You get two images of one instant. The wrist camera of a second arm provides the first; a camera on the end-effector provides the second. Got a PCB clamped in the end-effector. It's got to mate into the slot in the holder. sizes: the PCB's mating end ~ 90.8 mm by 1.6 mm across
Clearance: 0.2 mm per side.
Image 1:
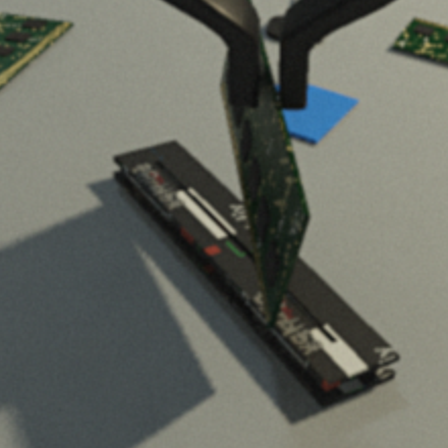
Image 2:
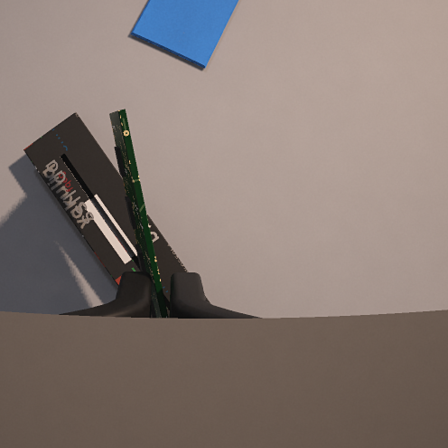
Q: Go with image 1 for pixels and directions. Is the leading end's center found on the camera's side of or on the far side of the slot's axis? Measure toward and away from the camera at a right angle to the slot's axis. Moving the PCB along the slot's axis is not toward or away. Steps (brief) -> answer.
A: Leading end at (244, 193), slot at (236, 240)
Gap along the axis ≈ 13.5 mm
Pushed straight in, it lands at (240, 234)
Its miss has a component of 7.2 px away from the camera
Scale that way ≈ 2.14 px/mm
Offset = 7.2 / 2.14 = 3.4 mm
Answer: far side
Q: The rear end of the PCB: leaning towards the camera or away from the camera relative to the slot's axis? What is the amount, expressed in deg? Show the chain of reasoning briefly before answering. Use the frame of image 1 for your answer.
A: If it were straight, the PCB would be seen about 57° from end-on
It's seen about 47° from end-on
Its rear end leans 57 - 47 = 10° towards the camera, so its leading end points away from the camera
Answer: 10 deg towards
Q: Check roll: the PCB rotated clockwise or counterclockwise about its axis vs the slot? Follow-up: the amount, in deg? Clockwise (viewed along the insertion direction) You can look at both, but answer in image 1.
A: 23 deg clockwise
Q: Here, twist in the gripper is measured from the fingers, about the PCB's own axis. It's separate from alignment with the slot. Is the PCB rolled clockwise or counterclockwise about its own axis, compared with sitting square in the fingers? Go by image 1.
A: counterclockwise
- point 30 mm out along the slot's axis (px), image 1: (244, 145)
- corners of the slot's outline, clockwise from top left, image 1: (156, 165), (162, 163), (333, 336), (327, 338)
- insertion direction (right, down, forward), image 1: [-0.01, 0.70, 0.71]
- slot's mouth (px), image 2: (139, 265)
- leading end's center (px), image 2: (142, 260)
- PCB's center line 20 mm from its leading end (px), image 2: (152, 282)
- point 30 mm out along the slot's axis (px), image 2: (139, 280)
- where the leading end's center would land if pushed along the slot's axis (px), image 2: (142, 255)
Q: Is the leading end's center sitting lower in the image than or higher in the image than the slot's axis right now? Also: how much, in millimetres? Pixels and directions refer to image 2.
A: 3.4 mm higher
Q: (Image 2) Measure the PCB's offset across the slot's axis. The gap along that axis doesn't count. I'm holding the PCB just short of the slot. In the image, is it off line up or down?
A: up
